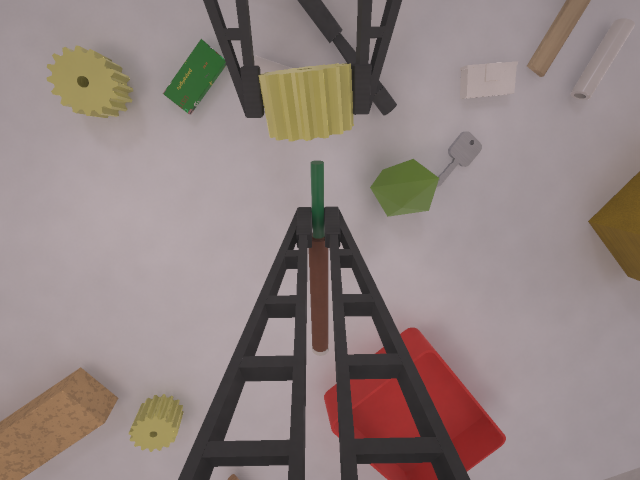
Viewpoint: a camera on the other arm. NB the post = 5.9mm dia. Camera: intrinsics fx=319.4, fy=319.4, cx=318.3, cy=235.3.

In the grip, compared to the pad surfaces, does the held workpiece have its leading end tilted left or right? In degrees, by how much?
5 deg right

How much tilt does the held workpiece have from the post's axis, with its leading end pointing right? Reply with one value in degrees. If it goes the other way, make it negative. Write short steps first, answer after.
Leading end at [311, 129]
20 mm back along its center line: [305, 77]
If it were straight, that would be at [309, 77]
The difference has a component of 4.4 px left
At about 2.53 px/mm, that's 4.4 / 2.53 = 1.7 mm
Its rear end leans asin(1.7 / 20) = 5° that way, so its leading end points right
Final answer: 5

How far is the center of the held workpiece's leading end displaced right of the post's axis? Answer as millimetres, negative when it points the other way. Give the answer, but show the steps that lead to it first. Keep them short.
Leading end at [311, 129], post at [317, 162]
Gap along the axis ≈ 12.6 mm
Pushed straight on, it lands at [311, 158]
Its miss has a component of 5.0 px left
Scale that way ≈ 2.28 px/mm
Offset = 5.0 / 2.28 = 2.2 mm
Final answer: -2.2

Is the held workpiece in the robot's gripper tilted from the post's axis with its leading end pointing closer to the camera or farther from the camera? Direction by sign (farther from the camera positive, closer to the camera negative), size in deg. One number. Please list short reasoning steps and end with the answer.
If it were straight, the held workpiece would be seen about 78° from end-on
It's seen about 78° from end-on
Its rear end leans 78 - 78 = 0°
Final answer: 0

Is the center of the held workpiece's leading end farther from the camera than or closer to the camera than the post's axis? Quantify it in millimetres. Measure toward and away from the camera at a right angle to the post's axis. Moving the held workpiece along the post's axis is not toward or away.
5.3 mm farther
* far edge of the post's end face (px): [316, 160]
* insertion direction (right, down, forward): [0.02, 0.87, 0.50]
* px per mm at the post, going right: 2.3
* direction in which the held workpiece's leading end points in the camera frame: [0.10, 0.86, 0.51]
